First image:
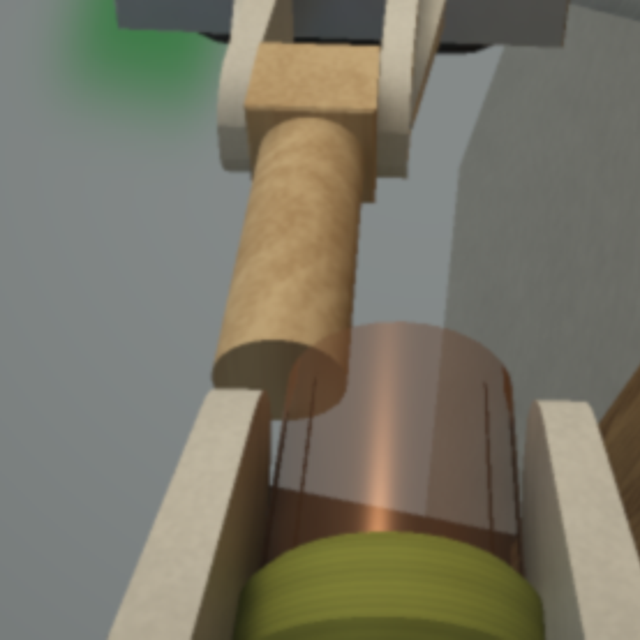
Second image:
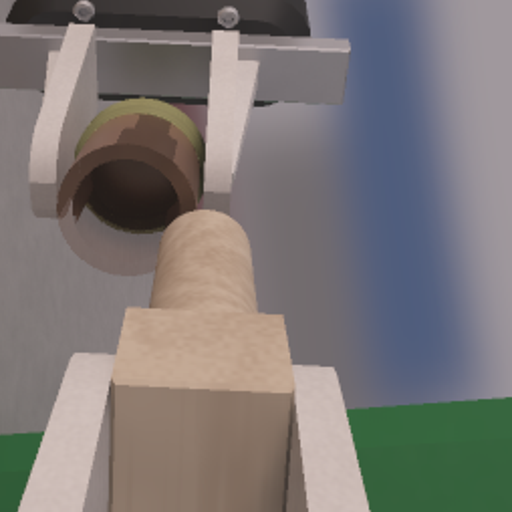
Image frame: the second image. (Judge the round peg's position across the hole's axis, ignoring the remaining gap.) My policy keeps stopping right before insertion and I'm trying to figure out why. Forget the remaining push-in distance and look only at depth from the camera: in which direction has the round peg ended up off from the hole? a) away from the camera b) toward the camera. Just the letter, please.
a
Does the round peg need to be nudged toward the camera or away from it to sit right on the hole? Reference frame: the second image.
Toward it
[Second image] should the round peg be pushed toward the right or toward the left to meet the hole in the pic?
toward the left
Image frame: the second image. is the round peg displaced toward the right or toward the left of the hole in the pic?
toward the right
